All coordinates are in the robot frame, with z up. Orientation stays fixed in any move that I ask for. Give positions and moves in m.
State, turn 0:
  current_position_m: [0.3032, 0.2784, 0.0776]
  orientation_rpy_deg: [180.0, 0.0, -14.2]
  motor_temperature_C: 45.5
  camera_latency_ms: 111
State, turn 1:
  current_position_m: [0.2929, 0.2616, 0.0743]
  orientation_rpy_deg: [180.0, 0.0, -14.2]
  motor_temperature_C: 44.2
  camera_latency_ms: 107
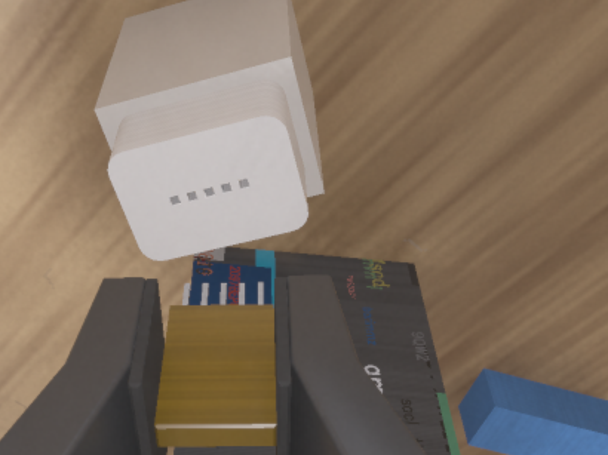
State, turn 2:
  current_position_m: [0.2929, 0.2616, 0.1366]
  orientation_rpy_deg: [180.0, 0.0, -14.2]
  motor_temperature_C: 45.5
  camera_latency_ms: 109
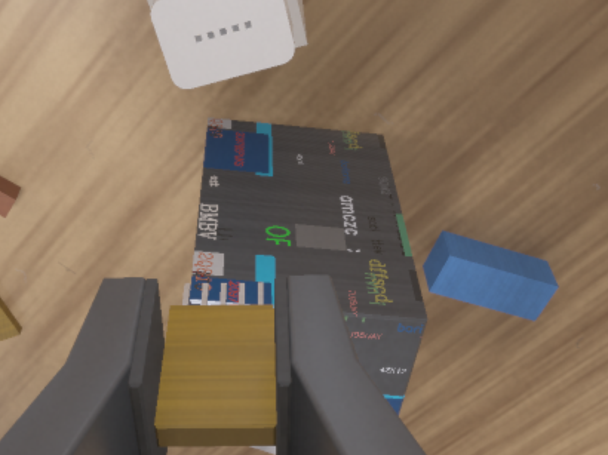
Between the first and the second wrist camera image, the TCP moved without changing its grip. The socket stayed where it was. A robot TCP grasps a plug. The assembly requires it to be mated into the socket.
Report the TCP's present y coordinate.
0.2616

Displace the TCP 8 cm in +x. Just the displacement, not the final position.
[0.0800, 0.0000, 0.0000]

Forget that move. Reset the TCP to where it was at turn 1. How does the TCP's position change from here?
[0.0000, 0.0000, -0.0623]
